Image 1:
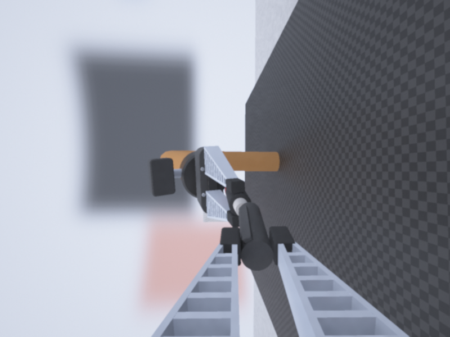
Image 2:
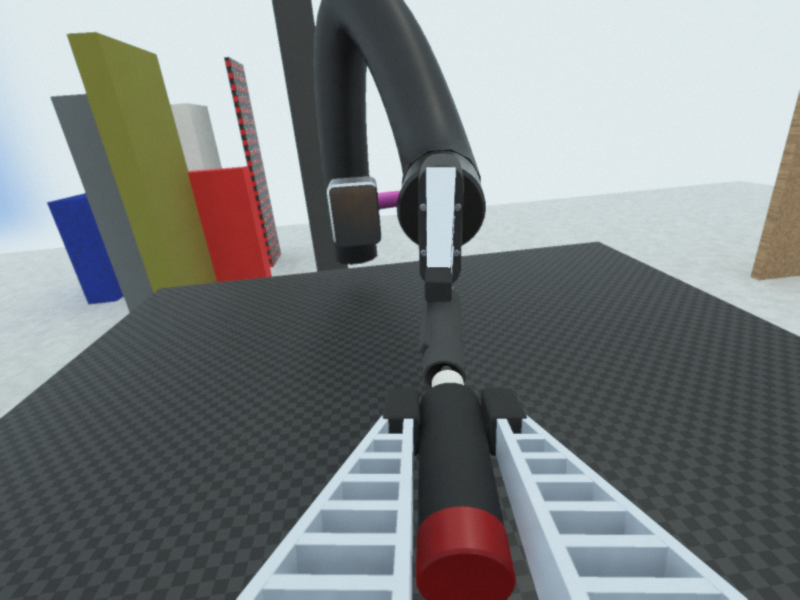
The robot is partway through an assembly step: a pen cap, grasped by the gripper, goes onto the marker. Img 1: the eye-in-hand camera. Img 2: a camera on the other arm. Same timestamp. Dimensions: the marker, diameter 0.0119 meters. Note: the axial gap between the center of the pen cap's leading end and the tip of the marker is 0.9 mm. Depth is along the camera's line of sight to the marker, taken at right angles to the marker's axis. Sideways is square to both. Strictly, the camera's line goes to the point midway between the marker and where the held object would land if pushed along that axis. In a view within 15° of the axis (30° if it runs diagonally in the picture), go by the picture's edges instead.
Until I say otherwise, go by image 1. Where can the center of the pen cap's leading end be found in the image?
(249, 212)
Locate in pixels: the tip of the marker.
(243, 213)
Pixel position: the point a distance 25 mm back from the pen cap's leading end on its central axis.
(252, 227)
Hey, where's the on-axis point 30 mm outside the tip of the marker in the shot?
(251, 229)
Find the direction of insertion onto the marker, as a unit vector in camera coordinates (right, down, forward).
[-0.08, -0.12, 0.99]
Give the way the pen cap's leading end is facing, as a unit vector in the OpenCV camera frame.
[0.02, -0.17, 0.99]
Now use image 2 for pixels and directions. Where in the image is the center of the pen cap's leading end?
(443, 377)
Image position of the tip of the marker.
(446, 370)
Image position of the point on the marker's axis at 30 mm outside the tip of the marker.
(442, 331)
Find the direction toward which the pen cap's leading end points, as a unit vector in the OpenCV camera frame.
[-0.08, 0.47, -0.88]
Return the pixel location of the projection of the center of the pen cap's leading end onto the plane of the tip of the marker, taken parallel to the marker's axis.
(443, 379)
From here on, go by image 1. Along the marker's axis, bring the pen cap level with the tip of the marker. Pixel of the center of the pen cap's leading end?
(249, 211)
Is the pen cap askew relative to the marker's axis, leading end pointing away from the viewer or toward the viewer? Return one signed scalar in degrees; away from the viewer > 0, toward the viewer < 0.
0
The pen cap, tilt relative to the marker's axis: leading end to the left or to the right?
right
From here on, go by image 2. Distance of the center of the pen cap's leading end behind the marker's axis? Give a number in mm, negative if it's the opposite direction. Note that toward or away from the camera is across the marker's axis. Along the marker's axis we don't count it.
4
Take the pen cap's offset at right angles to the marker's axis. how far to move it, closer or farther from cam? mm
closer, 4 mm
